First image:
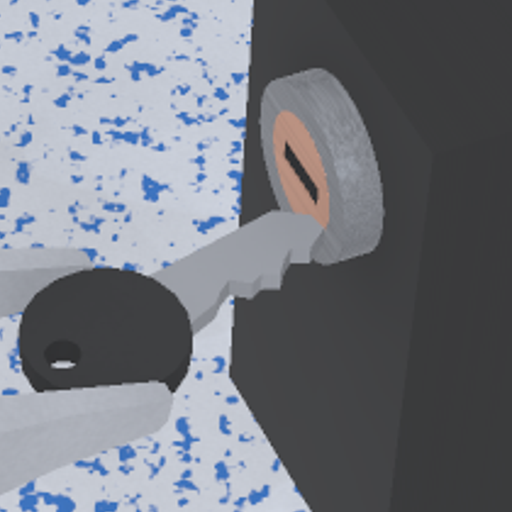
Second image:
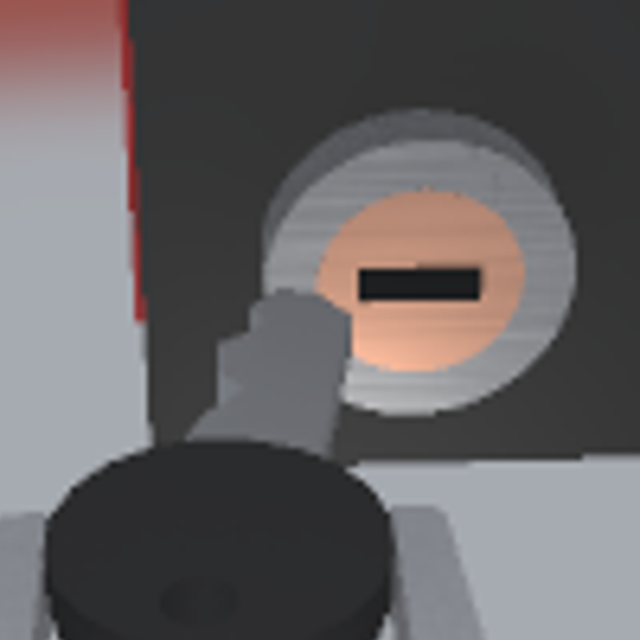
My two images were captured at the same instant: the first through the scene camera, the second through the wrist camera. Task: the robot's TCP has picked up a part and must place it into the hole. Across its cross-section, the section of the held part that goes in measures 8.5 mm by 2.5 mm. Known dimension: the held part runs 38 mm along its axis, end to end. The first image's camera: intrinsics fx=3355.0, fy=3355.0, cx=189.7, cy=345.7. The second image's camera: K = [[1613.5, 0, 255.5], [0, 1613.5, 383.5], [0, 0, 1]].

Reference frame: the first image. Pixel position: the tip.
[316, 229]

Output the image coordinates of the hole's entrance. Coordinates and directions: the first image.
[301, 172]

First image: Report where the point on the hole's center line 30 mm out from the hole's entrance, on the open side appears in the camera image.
[56, 246]

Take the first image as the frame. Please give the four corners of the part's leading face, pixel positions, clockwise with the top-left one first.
[310, 214], [324, 228], [323, 243], [309, 230]

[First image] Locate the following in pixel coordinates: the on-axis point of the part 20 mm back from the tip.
[170, 307]

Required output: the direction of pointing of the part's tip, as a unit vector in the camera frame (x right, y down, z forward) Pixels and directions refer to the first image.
[0.81, -0.44, 0.39]

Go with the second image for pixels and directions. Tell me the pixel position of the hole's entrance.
[420, 283]

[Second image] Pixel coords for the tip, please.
[295, 306]

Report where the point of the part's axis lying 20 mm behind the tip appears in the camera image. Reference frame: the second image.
[247, 470]

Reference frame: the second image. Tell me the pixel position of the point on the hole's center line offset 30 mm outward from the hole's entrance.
[491, 556]

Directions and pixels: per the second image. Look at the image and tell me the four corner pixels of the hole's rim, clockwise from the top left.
[358, 268], [483, 265], [480, 299], [357, 302]

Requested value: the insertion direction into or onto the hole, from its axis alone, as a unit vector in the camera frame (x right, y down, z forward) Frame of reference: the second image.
[-0.04, -0.54, 0.84]

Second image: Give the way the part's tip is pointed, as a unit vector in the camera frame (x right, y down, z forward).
[0.16, -0.51, 0.84]

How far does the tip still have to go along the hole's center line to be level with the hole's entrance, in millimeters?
2.4 mm

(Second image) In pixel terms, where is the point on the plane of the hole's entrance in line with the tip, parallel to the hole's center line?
[293, 289]

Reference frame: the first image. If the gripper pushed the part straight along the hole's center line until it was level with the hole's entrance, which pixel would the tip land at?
[335, 223]

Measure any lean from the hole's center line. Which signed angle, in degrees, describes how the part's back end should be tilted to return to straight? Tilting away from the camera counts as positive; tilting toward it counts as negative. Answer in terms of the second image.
+4°

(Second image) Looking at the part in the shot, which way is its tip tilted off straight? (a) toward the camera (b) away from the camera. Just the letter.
b

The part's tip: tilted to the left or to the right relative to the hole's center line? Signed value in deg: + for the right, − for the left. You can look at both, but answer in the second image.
11

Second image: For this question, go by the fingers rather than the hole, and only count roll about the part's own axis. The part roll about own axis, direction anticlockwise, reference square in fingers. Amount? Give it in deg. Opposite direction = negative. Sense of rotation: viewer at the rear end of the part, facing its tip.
0

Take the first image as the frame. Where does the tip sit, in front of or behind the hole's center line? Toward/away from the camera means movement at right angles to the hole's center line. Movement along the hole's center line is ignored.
In front

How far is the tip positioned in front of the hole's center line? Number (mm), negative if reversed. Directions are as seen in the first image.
5.9

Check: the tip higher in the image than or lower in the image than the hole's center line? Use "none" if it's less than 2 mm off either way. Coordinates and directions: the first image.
Lower

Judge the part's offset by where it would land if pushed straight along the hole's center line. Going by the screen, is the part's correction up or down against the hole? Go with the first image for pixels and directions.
The correction is up on the screen.
